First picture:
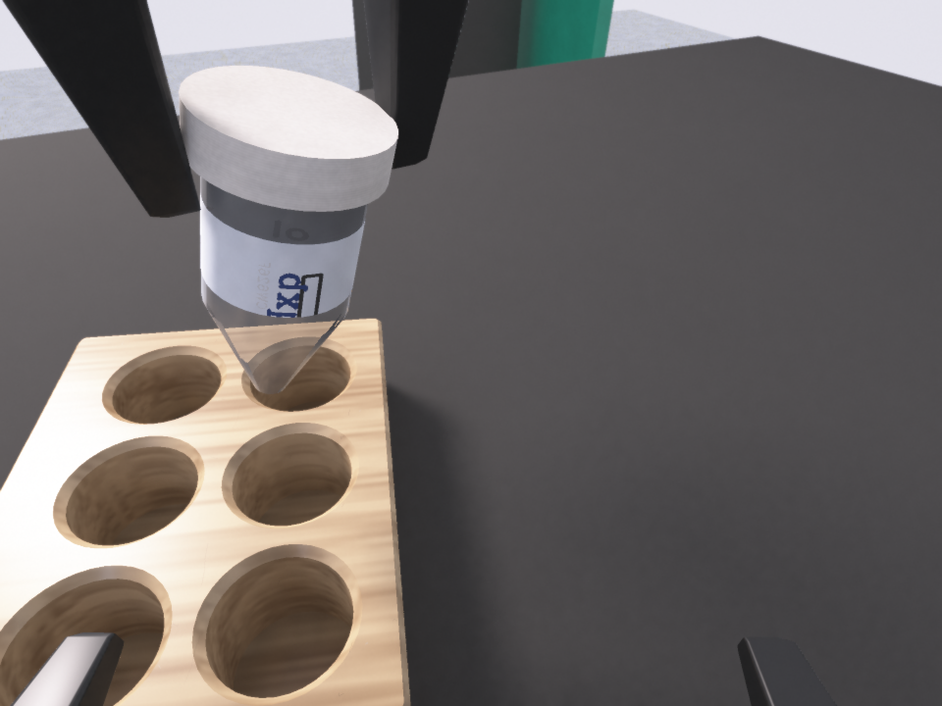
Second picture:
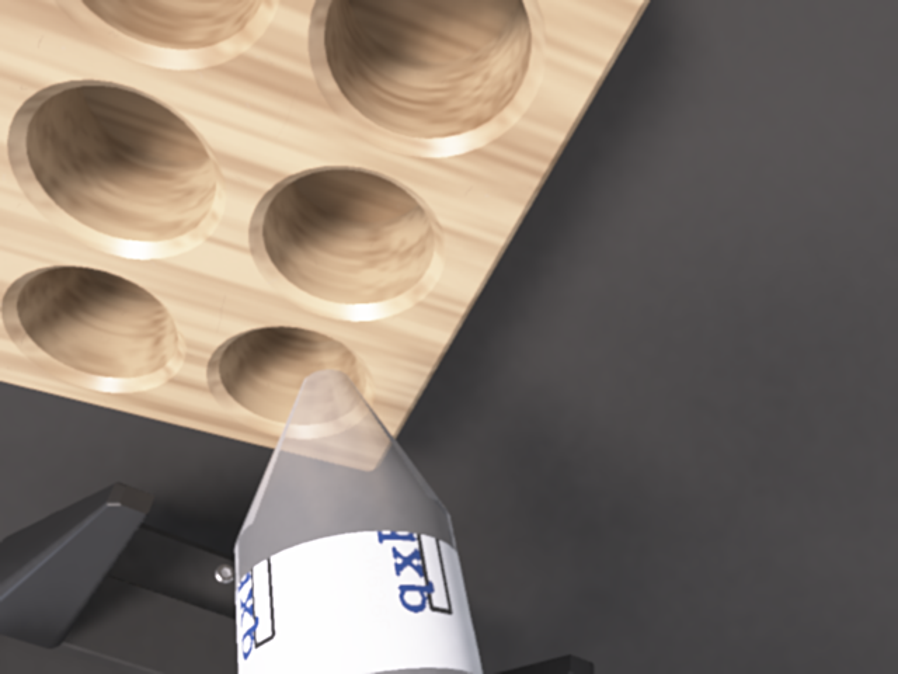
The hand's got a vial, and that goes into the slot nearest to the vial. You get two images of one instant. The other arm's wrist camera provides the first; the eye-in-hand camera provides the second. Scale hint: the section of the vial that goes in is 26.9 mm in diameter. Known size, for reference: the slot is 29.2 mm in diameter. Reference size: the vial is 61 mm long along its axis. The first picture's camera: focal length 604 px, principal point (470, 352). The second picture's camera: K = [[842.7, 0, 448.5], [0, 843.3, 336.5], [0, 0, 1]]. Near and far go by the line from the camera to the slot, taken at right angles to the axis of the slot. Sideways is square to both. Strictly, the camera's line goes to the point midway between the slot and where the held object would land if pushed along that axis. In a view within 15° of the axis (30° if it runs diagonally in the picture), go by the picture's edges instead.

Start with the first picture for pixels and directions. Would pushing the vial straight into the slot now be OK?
No. Tilt the vial's rear end 13° to the left and 6° away from the viewer, pivoting on its tip. Then guide it straight in.
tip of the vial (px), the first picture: (270, 382)
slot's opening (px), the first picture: (291, 471)
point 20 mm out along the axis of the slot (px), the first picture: (277, 415)
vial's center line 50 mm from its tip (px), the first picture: (289, 171)
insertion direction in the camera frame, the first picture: [-0.03, 0.77, 0.64]
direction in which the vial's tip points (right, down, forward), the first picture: [-0.27, 0.73, 0.63]
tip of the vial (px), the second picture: (326, 383)
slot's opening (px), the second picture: (347, 249)
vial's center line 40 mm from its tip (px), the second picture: (360, 667)
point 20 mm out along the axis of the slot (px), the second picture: (334, 332)
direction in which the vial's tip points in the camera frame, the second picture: [-0.19, -0.78, 0.60]
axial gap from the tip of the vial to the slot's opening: 30 mm
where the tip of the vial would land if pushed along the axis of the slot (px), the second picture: (347, 250)
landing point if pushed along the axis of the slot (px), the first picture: (291, 471)
